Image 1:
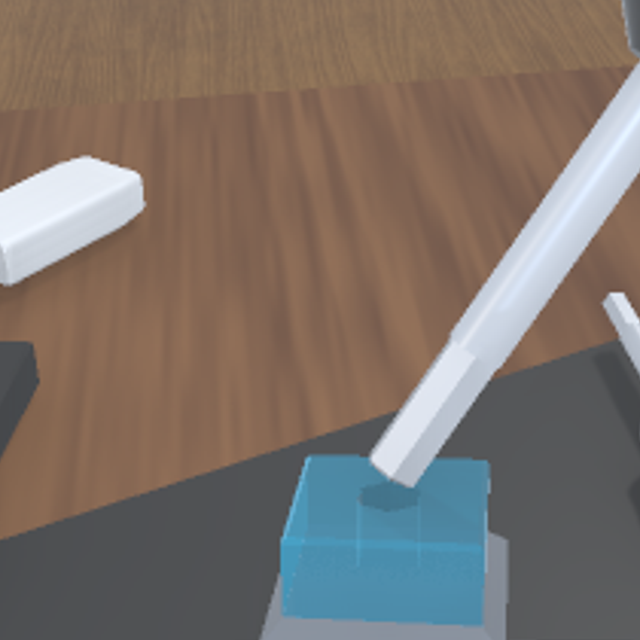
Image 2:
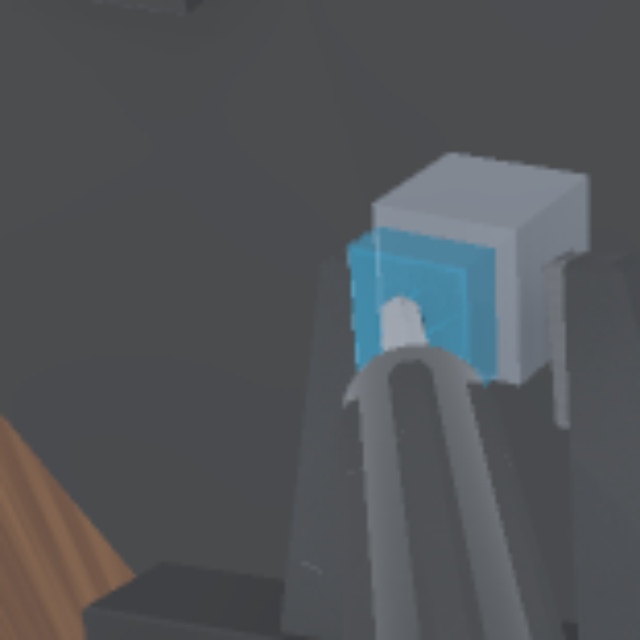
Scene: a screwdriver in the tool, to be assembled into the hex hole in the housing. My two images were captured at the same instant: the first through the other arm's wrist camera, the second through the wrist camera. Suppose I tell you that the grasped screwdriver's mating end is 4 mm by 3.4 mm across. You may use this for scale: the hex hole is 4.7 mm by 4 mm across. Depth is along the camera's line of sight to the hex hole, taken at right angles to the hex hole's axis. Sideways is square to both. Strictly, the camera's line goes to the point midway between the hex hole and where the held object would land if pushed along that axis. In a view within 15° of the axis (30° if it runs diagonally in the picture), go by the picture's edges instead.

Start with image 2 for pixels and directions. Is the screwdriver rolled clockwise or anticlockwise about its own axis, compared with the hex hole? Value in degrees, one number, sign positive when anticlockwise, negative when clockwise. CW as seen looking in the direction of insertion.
1

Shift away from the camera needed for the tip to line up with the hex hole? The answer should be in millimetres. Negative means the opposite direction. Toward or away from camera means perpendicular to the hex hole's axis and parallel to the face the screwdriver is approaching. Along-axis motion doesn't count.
0.9

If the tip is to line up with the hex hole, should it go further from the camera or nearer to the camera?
further

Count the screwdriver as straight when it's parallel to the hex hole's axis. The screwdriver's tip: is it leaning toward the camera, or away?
away

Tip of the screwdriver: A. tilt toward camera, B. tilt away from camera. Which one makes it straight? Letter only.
A
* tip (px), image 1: (389, 473)
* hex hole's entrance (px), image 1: (389, 496)
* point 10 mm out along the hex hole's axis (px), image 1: (389, 357)
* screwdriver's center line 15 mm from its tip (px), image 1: (518, 289)
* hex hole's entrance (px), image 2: (407, 323)
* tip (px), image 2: (400, 314)
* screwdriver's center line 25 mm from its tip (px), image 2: (411, 385)
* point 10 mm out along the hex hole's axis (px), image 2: (351, 366)
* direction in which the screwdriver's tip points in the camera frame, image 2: [0.03, -0.28, 0.96]
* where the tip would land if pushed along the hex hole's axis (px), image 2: (405, 310)
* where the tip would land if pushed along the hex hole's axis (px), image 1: (389, 487)
